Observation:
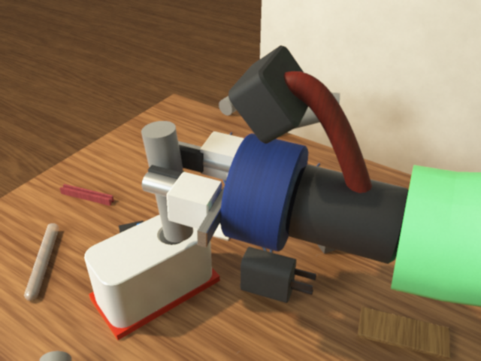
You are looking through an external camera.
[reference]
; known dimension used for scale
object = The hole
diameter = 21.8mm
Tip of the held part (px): [178, 232]
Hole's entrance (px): [173, 233]
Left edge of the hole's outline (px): [159, 235]
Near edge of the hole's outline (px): [174, 243]
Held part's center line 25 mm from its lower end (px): [173, 205]
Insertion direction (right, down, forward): [0.00, 0.79, 0.61]
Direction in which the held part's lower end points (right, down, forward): [0.08, 0.81, 0.58]
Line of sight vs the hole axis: 47°
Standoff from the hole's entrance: 18 mm
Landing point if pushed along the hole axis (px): [180, 249]

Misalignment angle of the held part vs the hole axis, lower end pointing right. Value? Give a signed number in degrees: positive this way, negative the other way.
4

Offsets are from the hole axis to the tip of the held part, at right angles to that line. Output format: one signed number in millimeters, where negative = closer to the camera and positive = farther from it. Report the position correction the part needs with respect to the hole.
19

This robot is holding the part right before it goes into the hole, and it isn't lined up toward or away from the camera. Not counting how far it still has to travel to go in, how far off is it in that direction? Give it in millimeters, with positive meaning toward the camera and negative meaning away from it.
+19 mm

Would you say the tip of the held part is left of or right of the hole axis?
Right

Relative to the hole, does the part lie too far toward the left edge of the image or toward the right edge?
It lies too far toward the right edge.

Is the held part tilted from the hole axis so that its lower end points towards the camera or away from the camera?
Towards

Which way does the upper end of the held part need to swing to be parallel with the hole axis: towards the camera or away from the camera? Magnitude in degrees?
3° towards
